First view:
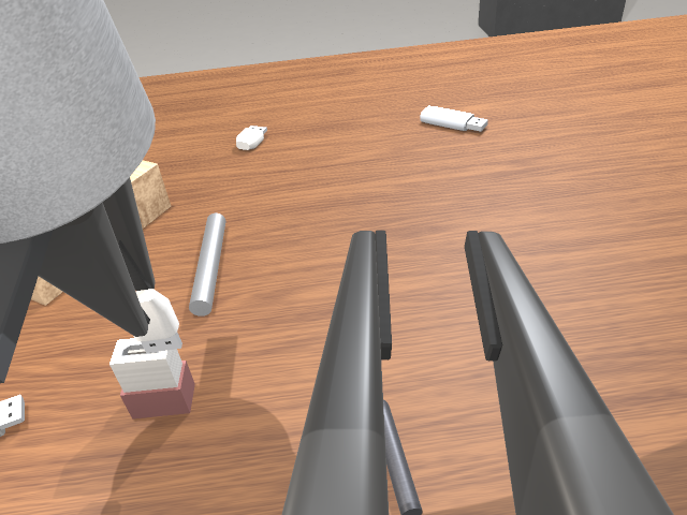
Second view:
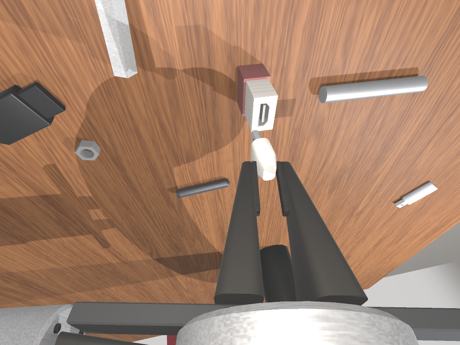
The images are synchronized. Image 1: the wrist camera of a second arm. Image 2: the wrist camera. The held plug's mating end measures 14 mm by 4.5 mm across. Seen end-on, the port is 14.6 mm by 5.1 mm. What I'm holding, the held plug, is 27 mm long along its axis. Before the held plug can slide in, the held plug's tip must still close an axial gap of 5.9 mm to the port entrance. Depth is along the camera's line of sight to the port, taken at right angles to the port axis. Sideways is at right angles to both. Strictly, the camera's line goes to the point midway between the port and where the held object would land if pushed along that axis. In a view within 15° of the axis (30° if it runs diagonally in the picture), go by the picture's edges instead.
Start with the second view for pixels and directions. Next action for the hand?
Swing the held plug's rear end 3° away from the camera, pivoting on its tip. Shift the held plug 10 mm right and 9 mm towards the camera. Then push it straight in.
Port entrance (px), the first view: [141, 349]
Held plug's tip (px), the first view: [165, 346]
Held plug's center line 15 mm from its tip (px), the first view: [152, 320]
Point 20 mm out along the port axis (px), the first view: [125, 314]
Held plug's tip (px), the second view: [255, 139]
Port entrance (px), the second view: [263, 114]
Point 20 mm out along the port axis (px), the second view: [274, 137]
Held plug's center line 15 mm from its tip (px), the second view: [262, 156]
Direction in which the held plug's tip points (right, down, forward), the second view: [-0.19, -0.70, 0.69]
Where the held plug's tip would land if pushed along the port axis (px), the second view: [252, 133]
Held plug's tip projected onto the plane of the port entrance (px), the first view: [169, 356]
